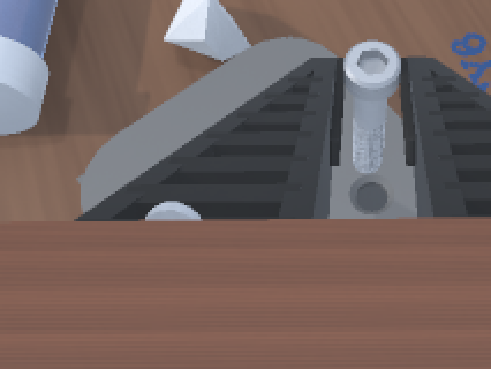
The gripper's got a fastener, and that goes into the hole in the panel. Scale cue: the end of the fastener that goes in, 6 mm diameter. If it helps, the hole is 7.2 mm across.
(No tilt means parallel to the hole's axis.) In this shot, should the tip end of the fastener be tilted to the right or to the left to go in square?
It should be tilted to the right.

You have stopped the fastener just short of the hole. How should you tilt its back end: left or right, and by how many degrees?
Left, 2°

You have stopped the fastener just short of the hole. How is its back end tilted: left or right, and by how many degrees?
Right, 2°

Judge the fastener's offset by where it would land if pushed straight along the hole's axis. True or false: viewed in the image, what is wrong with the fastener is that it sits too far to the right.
False

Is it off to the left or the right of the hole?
left

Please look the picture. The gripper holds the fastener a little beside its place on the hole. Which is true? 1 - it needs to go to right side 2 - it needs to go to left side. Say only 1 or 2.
1

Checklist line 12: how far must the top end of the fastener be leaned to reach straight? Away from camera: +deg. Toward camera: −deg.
2°

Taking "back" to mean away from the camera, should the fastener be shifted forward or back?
back
